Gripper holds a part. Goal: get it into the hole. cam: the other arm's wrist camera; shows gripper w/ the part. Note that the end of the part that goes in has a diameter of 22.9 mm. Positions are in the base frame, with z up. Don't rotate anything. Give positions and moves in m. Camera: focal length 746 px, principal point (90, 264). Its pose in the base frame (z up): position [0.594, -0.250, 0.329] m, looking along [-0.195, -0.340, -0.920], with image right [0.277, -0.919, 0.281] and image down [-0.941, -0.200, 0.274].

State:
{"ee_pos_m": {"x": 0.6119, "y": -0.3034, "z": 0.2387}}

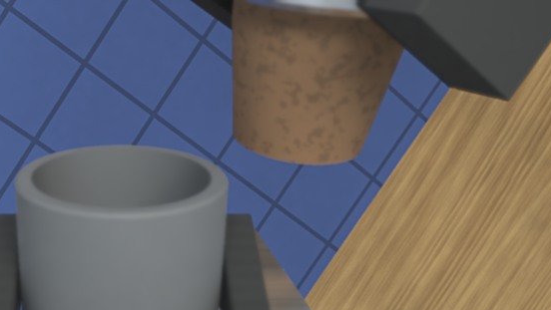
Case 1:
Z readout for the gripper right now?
0.2387 m
